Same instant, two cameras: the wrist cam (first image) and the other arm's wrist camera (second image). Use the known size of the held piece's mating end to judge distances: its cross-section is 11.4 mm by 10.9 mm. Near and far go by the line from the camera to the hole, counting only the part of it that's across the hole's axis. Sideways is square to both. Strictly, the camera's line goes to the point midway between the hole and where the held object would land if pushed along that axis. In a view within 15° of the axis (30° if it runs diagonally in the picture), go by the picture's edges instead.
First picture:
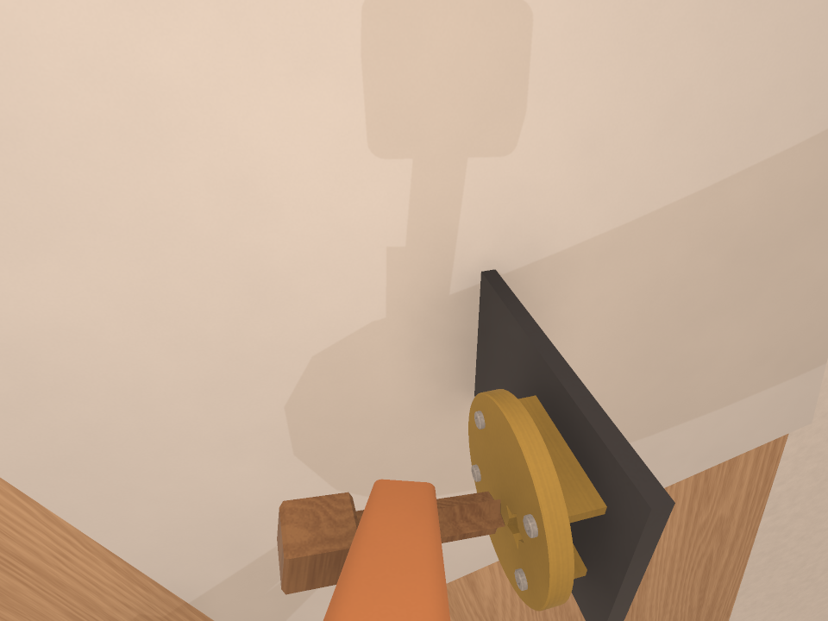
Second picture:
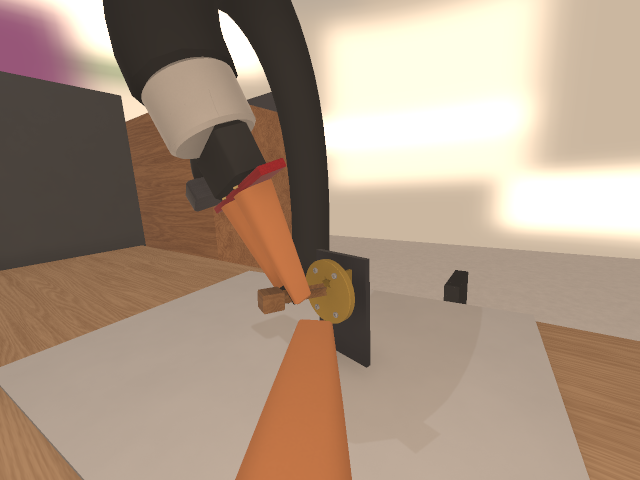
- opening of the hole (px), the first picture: (514, 526)
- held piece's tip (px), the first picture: (495, 512)
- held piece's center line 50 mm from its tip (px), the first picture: (319, 541)
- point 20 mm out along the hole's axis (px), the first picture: (444, 544)
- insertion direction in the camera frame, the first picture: [0.97, -0.16, 0.18]
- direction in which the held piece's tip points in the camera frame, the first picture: [0.94, -0.01, 0.34]
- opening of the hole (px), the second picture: (326, 282)
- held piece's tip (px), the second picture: (324, 289)
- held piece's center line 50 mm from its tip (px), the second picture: (271, 299)
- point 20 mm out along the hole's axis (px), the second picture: (309, 288)
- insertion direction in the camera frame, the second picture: [0.74, -0.16, 0.65]
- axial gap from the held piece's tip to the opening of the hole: 3 mm
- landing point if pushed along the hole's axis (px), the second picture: (326, 288)
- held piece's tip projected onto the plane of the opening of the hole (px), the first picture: (506, 509)
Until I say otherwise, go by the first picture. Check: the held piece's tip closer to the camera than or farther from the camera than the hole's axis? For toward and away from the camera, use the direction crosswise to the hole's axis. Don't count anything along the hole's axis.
farther
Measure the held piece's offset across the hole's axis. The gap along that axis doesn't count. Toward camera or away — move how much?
3 mm toward the camera.
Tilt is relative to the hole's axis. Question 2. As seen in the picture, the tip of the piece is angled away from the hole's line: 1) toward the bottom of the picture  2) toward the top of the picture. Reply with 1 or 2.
1
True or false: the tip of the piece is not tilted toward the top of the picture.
True
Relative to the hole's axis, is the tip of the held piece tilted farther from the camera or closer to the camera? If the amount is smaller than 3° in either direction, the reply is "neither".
farther
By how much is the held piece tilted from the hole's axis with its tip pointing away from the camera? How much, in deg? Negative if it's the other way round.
12
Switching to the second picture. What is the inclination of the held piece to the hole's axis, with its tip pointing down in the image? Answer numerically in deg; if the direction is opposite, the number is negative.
8
